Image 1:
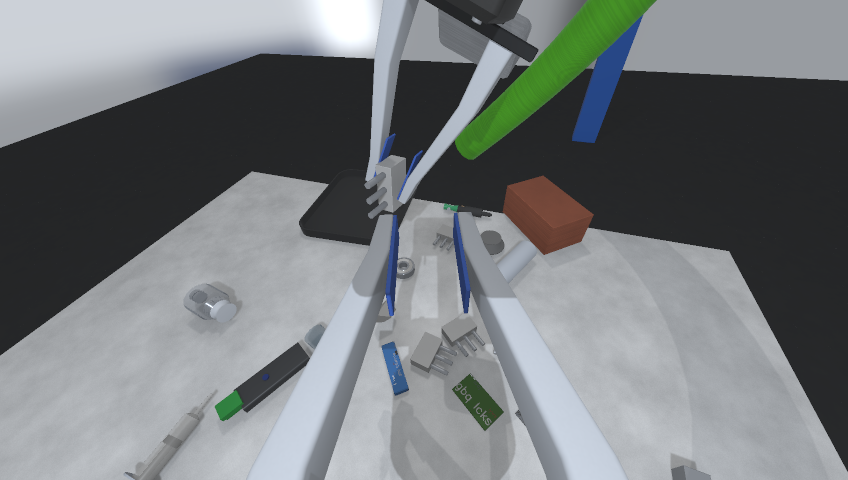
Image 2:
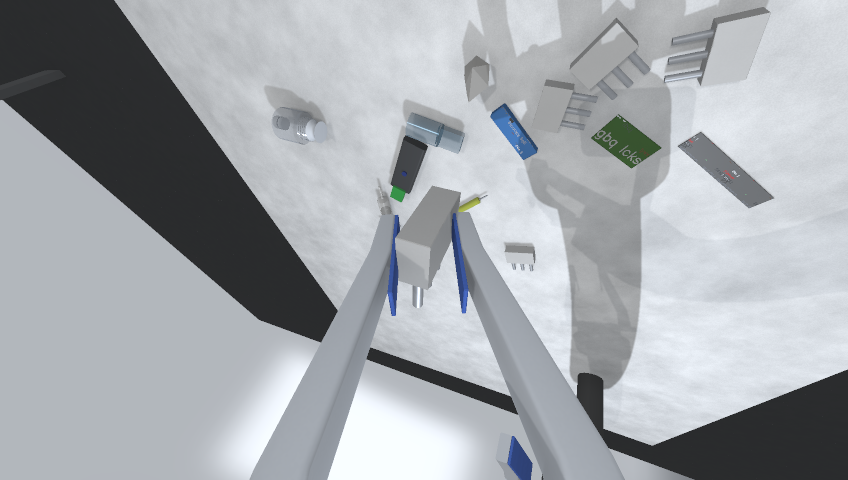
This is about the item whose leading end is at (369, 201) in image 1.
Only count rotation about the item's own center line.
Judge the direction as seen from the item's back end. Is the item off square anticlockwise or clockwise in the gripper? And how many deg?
22° clockwise
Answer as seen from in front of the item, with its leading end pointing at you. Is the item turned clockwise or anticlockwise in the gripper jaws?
Anticlockwise
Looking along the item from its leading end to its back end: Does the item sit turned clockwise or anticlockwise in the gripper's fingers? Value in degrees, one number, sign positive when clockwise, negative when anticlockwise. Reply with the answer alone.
-22
